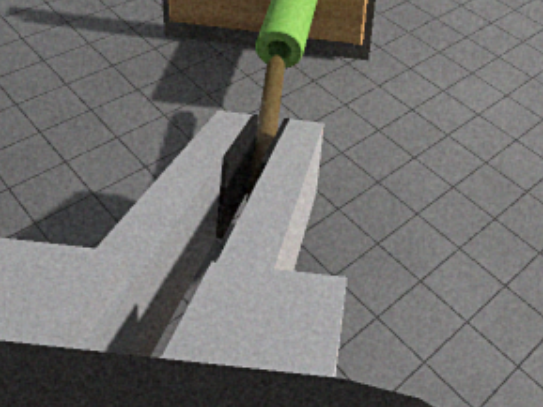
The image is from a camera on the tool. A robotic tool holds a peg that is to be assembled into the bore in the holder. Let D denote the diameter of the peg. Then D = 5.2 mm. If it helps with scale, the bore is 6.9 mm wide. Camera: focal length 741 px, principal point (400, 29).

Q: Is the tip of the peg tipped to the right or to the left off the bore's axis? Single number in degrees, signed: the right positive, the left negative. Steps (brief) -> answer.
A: Tip at (276, 58)
30 mm back along its center line: (267, 129)
If it were straight, that would be at (254, 128)
The difference has a component of 12.2 px to the right
At about 3.93 px/mm, that's 12.2 / 3.93 = 3.1 mm
Its back end leans asin(3.1 / 30) = 6° that way, so its tip points to the left
Final answer: -6
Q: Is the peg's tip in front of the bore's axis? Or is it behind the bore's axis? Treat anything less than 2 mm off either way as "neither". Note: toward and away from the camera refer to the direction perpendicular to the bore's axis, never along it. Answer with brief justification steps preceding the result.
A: Tip at (276, 58), bore at (278, 50)
Gap along the axis ≈ 3.1 mm
Pushed straight in, it lands at (278, 52)
Its miss has a component of 2.1 px away from the viewer
Scale that way ≈ 2.68 px/mm
Offset = 2.1 / 2.68 = 0.8 mm
Final answer: neither
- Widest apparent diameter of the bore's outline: 24 px
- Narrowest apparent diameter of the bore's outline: 18 px
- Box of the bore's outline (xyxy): [267, 40, 290, 59]
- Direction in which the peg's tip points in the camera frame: [-0.05, -0.58, 0.81]
